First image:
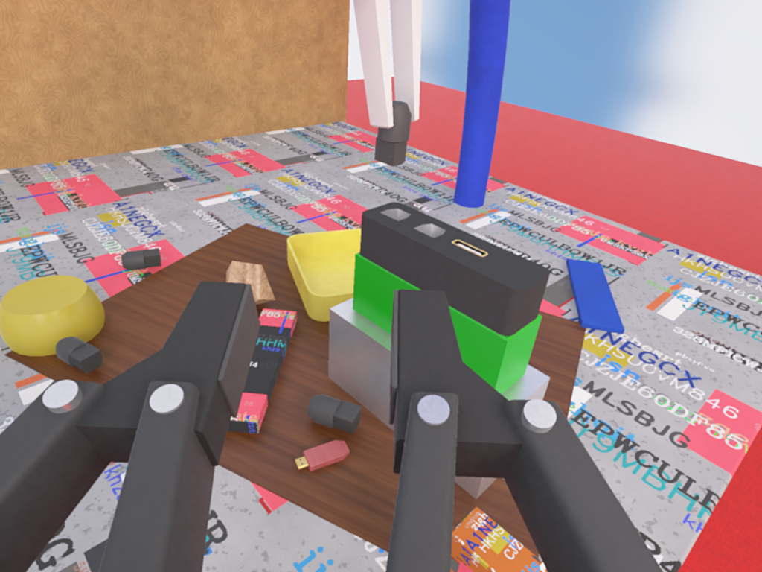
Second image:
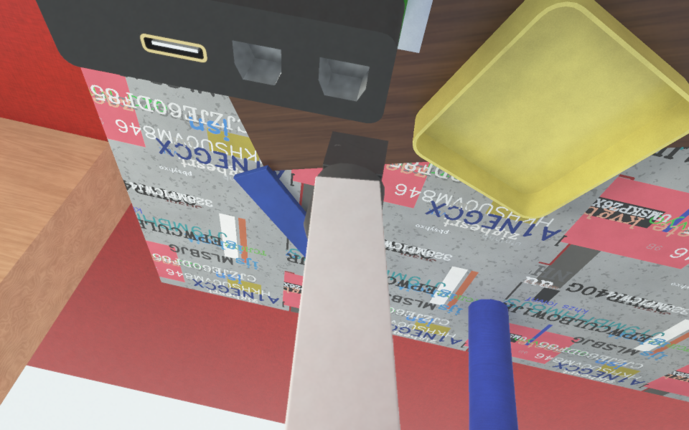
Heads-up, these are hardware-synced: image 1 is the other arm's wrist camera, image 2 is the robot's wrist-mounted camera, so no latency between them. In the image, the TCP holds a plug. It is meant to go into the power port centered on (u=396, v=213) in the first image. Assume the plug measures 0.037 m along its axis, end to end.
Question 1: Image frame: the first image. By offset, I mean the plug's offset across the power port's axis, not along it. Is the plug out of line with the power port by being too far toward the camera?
No

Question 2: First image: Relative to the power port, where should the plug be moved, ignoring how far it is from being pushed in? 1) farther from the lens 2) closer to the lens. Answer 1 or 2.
2

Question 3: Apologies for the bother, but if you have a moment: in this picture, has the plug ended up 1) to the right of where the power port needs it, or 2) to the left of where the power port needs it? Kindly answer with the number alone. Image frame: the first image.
2

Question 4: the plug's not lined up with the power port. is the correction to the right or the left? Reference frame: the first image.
to the right
